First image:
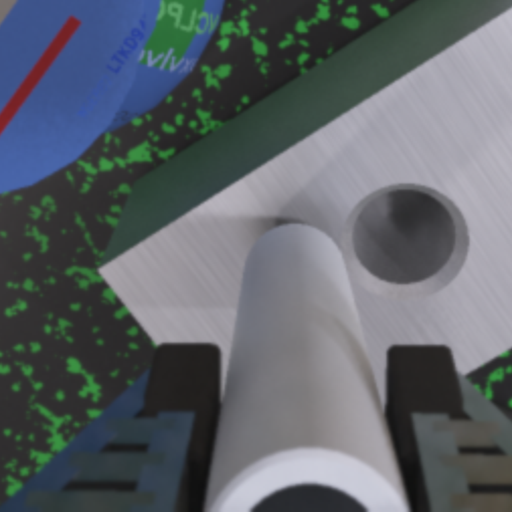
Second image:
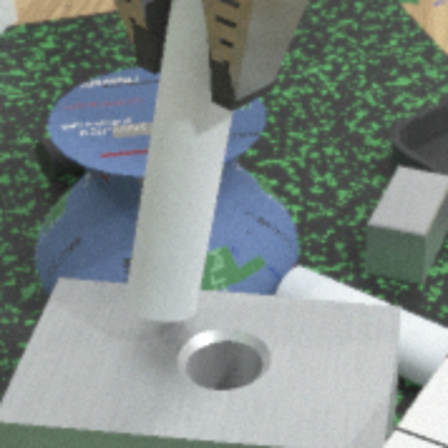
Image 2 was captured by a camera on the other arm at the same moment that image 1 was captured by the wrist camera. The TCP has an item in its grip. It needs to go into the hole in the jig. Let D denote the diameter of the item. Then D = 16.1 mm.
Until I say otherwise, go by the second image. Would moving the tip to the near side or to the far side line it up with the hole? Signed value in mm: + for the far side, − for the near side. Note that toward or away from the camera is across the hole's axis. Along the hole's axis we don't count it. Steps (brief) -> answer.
The second image: tip at (160, 303), hole at (224, 358)
The first image: tip at (294, 275), hole at (405, 242)
Let g be the gap along the axis, d the offset away from the second image's camera, and s the offset to the right in the second image
s ≈ -13.3 mm
In the second image it looks 13.4 mm out along the axis: 0.75 g + 0.66 d + 0.02 s = 13.4
In the first image it looks 1.7 mm out along the axis: 0.48 g - 0.71 d - 0.52 s = 1.7
Solving: g = 7.4 mm, d = 12.3 mm
So: -12.3

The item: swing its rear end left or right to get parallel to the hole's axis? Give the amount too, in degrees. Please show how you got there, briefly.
Tip at (160, 303)
50 mm back along its center line: (195, 100)
If it were straight, that would be at (144, 114)
The difference has a component of 52.5 px right
At about 4.86 px/mm, that's 52.5 / 4.86 = 10.8 mm
Its rear end leans asin(10.8 / 50) = 12° that way, so its tip points left
So: left, 12°

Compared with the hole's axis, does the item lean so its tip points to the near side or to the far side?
near side
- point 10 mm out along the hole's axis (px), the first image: (411, 274)
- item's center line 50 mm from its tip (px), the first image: (300, 398)
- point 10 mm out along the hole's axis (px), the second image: (222, 325)
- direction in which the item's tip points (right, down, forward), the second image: [-0.22, 0.87, 0.45]
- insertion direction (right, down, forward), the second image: [-0.03, 0.78, 0.62]
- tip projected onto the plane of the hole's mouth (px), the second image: (163, 328)
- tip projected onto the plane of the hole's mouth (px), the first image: (295, 252)

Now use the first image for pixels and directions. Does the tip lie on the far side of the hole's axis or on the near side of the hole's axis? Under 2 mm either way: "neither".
neither
